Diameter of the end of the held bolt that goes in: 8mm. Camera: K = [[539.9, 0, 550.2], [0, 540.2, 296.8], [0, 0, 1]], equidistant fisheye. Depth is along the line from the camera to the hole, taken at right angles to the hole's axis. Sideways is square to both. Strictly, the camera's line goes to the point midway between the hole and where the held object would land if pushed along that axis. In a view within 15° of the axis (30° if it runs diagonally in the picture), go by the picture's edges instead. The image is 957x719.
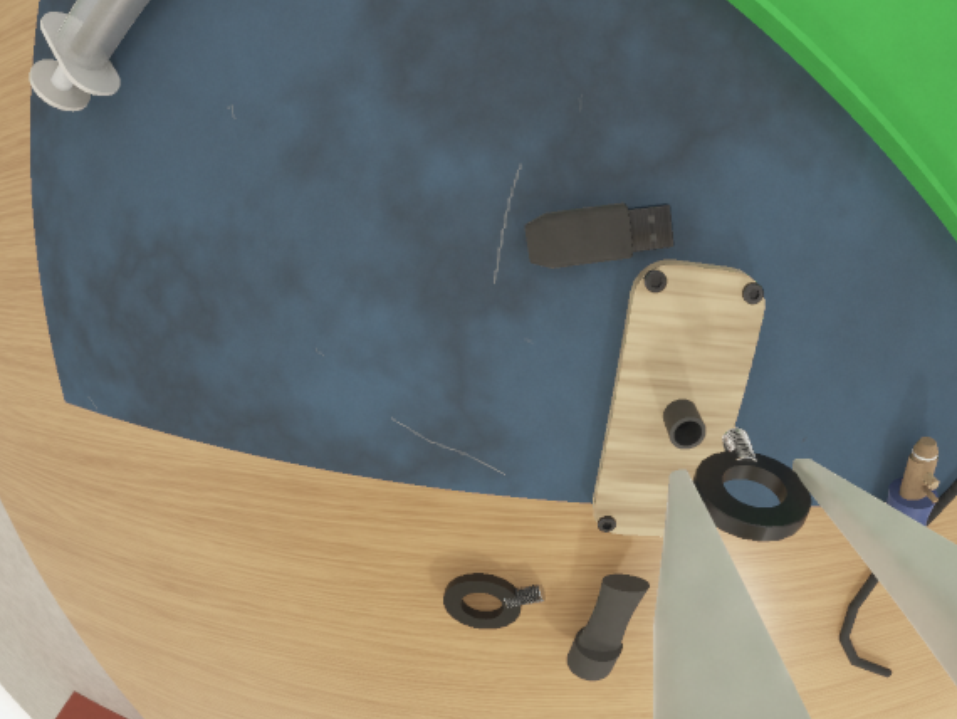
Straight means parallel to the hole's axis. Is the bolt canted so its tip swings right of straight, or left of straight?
Right
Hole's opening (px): [688, 433]
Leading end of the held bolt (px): [734, 438]
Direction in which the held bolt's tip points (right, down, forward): [0.11, -0.33, 0.94]
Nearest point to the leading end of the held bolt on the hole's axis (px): [691, 441]
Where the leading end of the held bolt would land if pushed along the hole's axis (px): [730, 430]
